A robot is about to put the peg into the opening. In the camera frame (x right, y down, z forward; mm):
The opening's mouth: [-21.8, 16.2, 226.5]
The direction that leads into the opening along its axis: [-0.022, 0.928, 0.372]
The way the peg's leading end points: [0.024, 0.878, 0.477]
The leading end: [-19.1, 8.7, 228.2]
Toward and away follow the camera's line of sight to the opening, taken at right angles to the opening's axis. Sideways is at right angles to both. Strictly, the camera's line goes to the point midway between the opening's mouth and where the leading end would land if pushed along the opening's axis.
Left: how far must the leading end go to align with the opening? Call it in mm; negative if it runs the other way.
3
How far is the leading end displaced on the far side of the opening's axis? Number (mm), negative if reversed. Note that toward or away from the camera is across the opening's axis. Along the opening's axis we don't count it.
4
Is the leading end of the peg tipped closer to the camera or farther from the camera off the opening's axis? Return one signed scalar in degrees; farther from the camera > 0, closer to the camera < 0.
6
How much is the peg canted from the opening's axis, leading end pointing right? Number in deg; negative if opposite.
3
